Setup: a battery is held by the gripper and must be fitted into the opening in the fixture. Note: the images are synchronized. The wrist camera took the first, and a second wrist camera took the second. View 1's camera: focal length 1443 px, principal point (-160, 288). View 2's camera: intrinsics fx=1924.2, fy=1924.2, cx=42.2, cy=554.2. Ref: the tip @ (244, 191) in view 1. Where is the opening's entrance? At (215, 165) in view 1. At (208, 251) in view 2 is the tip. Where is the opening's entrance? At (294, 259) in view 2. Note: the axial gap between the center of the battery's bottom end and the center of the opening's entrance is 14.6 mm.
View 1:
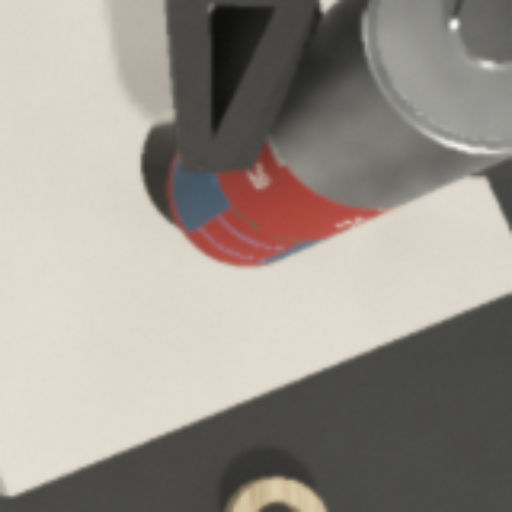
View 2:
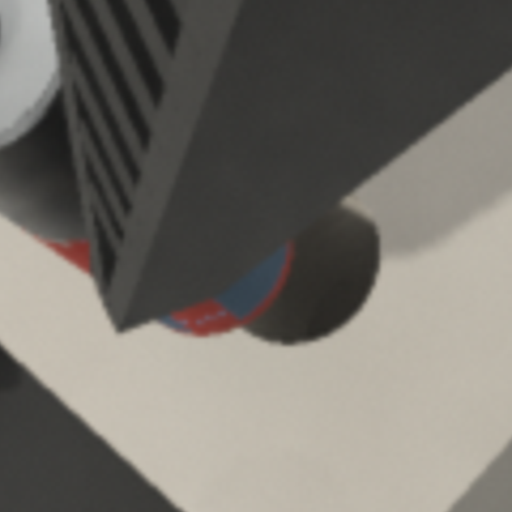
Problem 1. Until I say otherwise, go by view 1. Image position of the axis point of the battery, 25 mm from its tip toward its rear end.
(313, 146)

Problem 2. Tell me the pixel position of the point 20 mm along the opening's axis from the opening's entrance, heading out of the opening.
(259, 130)

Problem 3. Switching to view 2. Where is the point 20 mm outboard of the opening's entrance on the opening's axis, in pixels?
(247, 212)

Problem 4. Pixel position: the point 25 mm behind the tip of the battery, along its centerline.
(133, 185)

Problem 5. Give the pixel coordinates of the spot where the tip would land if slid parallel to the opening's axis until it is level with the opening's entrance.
(245, 283)

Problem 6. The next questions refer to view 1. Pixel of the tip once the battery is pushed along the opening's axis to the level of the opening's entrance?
(213, 212)

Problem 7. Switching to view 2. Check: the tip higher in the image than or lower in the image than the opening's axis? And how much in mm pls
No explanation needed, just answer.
2.1 mm lower

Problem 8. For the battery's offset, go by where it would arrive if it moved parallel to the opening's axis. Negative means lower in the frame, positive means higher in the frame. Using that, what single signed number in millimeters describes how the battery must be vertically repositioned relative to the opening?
+2.1 mm

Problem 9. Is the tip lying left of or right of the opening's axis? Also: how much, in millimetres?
5.7 mm left

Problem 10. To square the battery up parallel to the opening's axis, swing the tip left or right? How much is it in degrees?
0.0 degrees

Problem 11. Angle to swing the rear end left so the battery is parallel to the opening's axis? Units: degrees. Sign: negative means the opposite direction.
0.0
